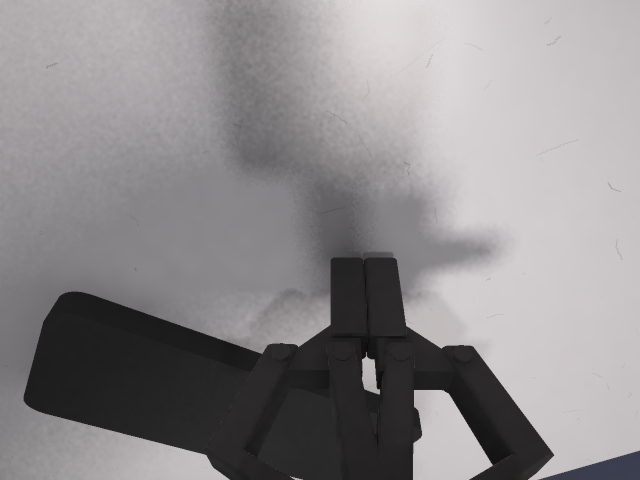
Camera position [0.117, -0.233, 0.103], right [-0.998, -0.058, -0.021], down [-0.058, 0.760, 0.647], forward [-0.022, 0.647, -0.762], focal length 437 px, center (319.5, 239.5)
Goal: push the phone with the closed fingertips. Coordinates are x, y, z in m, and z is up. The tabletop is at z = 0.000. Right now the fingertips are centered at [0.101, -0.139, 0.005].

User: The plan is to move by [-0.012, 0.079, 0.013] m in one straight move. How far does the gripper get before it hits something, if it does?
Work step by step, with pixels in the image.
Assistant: Path of the gripper's tip: [362, 270] to [371, 433]
Height above the table: 0.005 m to 0.018 m
Nothing is in the way.
Answer: All the way
